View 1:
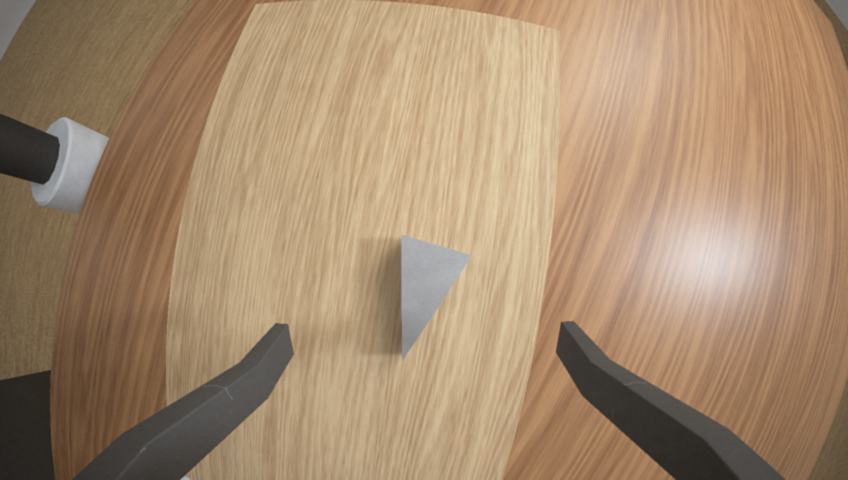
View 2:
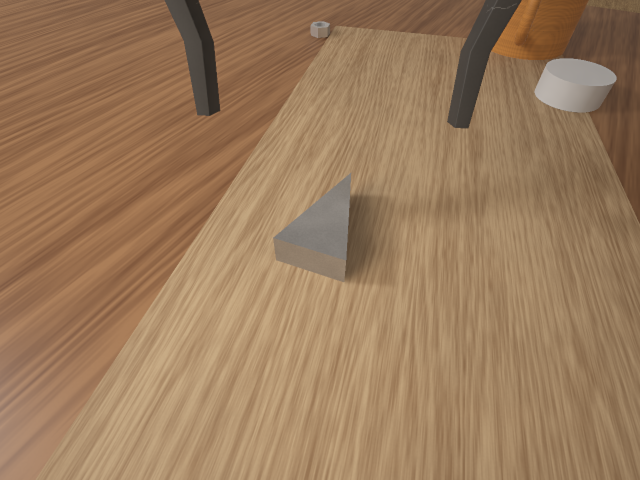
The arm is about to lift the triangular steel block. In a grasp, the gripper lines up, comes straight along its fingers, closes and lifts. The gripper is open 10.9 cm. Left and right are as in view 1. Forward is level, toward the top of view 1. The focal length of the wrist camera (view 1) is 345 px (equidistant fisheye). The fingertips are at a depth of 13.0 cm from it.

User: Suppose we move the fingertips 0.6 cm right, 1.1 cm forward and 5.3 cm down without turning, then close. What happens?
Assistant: It's held firmly, and lifts cleanly.
